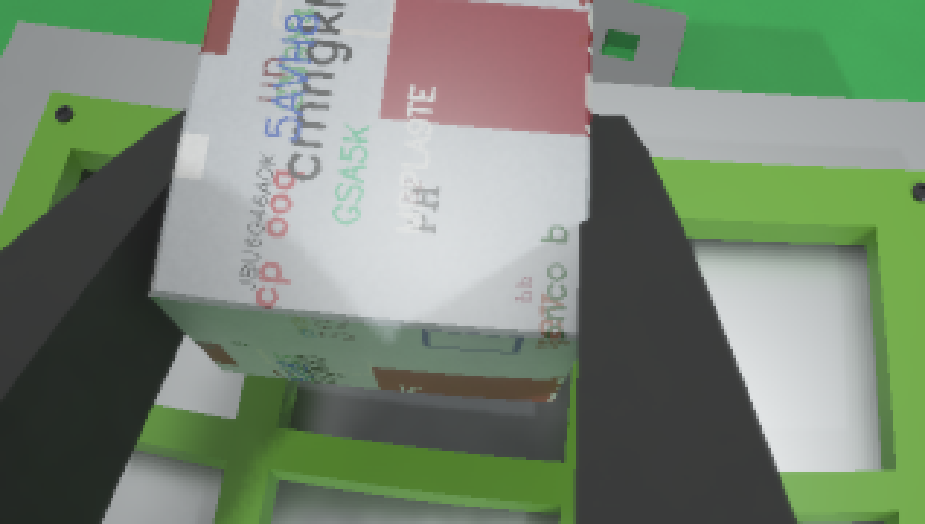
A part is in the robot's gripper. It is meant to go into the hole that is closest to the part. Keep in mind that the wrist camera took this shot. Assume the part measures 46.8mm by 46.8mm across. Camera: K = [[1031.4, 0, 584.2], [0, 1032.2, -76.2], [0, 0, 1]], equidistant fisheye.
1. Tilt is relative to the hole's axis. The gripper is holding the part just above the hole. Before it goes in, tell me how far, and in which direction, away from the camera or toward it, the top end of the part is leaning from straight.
9 degrees, toward the camera

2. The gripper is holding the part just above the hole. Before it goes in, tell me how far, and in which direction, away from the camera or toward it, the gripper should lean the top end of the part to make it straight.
9 degrees, away from the camera

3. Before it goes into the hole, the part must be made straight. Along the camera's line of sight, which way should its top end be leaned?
Away from the camera

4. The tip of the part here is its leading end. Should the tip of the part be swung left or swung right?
It should be swung right.

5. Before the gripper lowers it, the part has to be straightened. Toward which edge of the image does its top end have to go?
Left

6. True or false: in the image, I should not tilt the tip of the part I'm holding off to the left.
True

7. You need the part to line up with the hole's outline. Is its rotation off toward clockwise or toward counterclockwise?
It's off toward counterclockwise.

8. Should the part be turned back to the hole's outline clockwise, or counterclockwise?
clockwise

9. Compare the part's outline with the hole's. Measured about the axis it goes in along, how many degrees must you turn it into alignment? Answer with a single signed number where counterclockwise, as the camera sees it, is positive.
-3 degrees

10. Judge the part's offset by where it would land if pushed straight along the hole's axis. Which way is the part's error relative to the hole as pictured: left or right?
Left

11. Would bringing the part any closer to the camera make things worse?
No
